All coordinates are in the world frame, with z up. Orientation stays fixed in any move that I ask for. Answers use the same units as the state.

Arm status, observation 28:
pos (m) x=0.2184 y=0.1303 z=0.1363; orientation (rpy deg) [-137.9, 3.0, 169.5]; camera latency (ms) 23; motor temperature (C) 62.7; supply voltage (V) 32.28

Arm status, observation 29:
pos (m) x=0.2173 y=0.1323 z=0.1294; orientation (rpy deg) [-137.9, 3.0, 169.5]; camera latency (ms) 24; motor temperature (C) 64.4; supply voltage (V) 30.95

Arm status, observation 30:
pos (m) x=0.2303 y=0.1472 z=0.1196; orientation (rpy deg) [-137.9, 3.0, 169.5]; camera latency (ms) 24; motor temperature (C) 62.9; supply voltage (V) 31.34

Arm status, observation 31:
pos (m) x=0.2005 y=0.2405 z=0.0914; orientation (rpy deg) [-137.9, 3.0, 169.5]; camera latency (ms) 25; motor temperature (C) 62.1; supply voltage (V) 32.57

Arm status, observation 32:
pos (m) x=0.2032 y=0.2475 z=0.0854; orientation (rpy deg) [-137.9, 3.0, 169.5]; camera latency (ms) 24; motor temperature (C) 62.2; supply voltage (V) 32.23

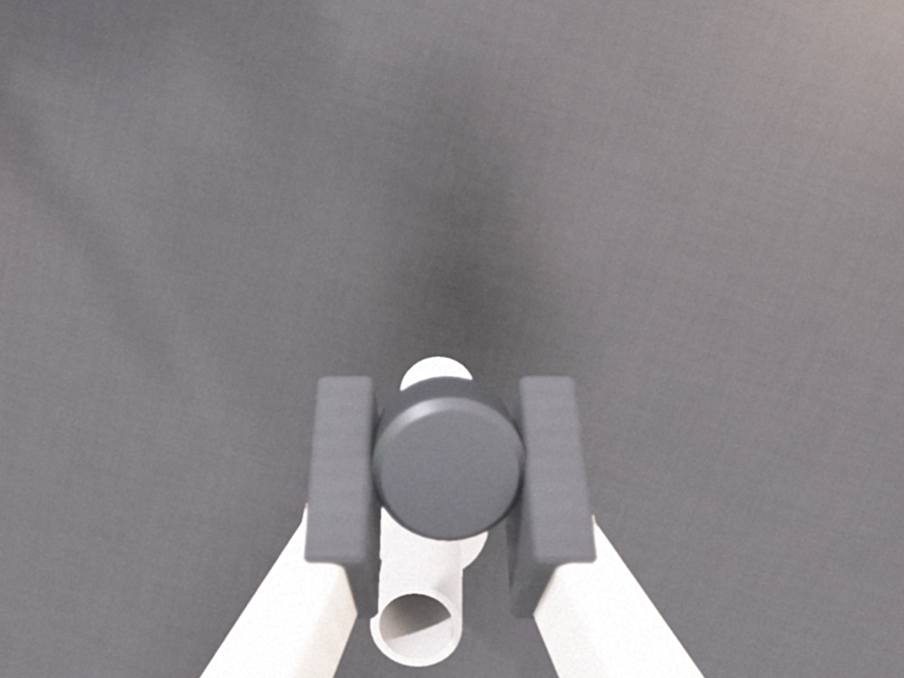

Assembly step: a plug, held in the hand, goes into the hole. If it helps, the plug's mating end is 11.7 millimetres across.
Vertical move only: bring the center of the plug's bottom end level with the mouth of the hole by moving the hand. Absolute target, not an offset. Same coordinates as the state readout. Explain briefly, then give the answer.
Now at x=0.2032 y=0.2475 z=0.0854
Move by x=0.0000 y=0.0000 z=-0.0088
x: 0.2032 + 0.0000 = 0.2032
y: 0.2475 + 0.0000 = 0.2475
z: 0.0854 - 0.0088 = 0.0766
Answer: x=0.2032 y=0.2475 z=0.0766
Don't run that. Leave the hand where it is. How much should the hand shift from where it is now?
x=0.0000 y=0.0000 z=0.0000
